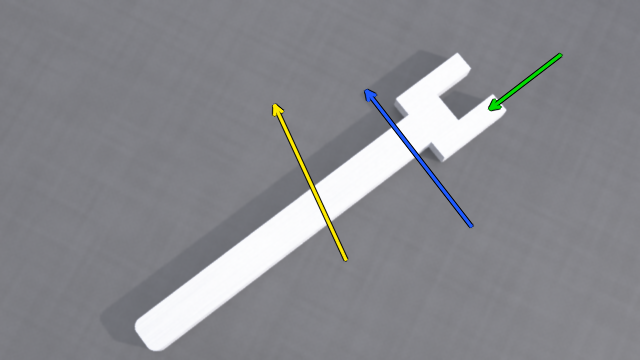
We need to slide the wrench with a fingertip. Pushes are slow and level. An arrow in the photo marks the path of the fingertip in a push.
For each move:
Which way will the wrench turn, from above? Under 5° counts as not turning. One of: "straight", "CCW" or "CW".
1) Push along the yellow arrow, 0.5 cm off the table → CW
